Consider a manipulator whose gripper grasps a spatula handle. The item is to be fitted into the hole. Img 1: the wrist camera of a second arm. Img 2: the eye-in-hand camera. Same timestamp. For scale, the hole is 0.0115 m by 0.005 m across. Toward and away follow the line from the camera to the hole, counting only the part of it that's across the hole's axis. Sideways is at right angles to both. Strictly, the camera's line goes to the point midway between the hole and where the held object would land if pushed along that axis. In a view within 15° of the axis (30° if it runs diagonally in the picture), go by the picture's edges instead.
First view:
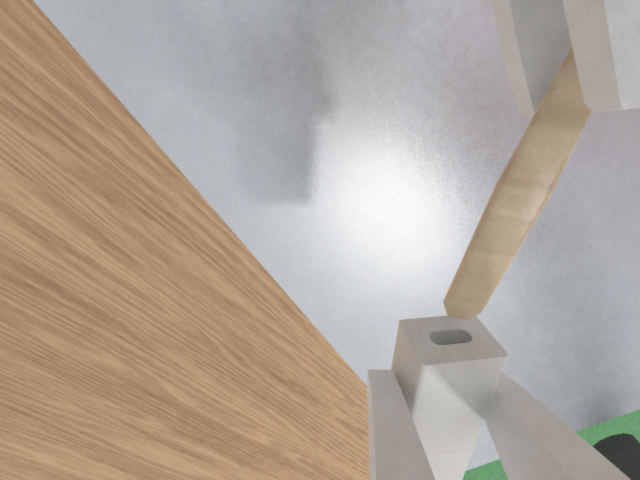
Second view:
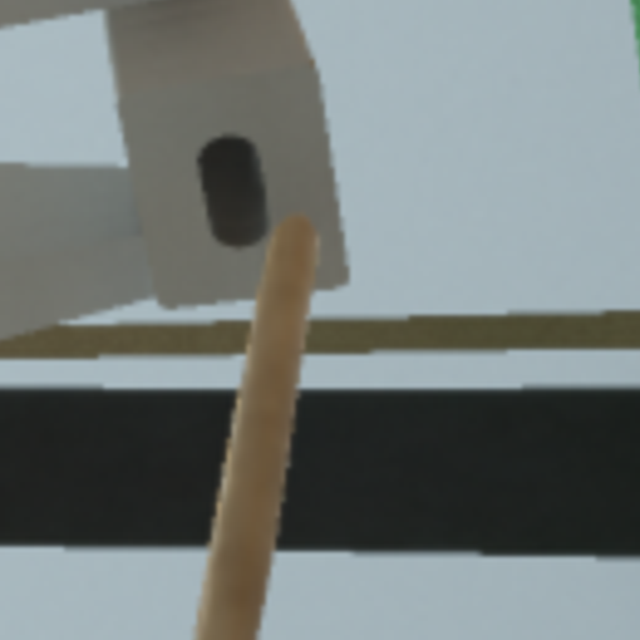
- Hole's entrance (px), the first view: (450, 336)
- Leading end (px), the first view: (458, 315)
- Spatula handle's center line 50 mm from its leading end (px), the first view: (549, 139)
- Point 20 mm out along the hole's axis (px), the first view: (467, 271)
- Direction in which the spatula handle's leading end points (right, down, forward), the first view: [-0.06, 0.76, 0.65]
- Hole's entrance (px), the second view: (234, 192)
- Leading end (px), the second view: (292, 242)
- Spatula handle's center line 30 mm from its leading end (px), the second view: (251, 485)
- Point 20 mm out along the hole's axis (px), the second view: (270, 334)
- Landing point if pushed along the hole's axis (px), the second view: (284, 217)
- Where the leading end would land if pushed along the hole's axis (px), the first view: (455, 326)

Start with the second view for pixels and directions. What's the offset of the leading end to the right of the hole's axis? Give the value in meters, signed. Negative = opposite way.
0.0034

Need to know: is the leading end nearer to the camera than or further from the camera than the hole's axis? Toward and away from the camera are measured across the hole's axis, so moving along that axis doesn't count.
Further

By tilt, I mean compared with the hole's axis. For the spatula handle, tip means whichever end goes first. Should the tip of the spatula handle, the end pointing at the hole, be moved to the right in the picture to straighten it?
No

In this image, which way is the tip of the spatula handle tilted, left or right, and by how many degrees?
Right, 14 degrees

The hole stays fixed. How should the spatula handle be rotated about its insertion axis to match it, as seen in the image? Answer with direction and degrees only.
counterclockwise 18 degrees
